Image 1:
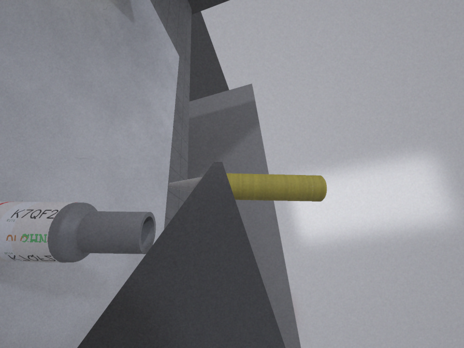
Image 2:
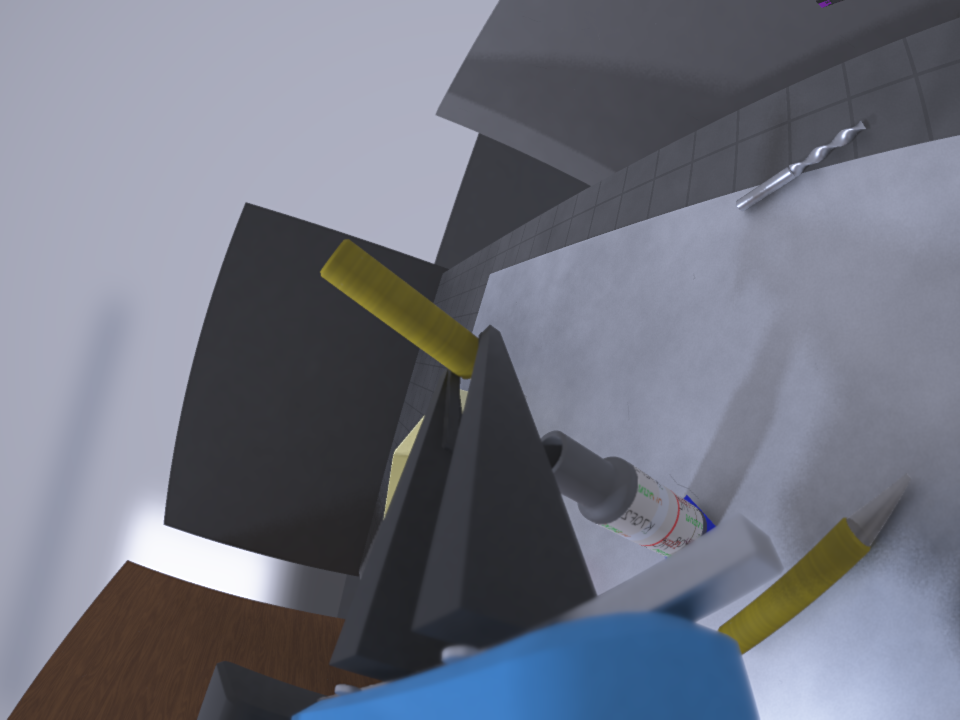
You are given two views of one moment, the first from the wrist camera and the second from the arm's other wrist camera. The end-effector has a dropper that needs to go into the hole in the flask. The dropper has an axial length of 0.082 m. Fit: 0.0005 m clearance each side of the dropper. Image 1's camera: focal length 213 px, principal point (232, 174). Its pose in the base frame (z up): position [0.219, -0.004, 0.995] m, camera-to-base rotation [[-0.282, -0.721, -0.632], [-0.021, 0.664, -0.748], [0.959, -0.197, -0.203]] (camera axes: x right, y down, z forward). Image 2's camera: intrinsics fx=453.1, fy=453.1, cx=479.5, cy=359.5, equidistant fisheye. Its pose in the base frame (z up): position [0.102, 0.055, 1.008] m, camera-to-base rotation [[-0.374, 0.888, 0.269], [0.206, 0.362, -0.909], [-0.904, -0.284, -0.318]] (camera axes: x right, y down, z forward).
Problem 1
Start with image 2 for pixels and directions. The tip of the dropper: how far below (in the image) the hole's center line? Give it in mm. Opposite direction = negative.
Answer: -11.7

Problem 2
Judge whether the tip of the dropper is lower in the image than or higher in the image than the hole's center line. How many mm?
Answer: 11.7 mm higher

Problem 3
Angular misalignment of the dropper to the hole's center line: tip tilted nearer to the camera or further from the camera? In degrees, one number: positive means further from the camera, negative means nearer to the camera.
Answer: -0.8

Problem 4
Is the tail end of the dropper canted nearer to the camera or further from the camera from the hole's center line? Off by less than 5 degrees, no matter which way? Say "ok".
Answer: ok

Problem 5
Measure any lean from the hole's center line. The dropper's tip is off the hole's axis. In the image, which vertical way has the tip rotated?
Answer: Down

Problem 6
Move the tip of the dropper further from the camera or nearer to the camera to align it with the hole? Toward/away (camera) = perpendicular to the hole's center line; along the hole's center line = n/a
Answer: nearer
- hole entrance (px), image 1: (148, 232)
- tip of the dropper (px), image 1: (169, 185)
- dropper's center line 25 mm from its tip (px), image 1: (216, 186)
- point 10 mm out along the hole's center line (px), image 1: (172, 232)
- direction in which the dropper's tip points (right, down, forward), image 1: [-1.00, -0.02, -0.02]
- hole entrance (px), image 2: (546, 455)
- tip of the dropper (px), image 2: (524, 398)
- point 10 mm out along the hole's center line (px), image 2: (522, 440)
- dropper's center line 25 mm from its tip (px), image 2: (471, 359)
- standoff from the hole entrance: 0.2 mm
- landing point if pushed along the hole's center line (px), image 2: (524, 398)
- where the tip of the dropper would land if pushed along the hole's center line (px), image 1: (169, 185)

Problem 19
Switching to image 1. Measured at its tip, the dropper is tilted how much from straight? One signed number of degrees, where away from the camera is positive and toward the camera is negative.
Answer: -2.8°
